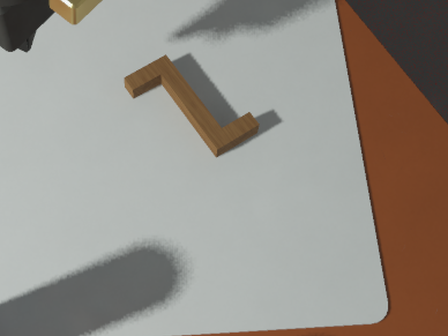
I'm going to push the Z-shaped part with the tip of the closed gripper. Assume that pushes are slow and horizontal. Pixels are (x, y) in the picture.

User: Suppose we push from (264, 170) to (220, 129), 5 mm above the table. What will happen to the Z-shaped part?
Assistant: It slides along with almost no turn.
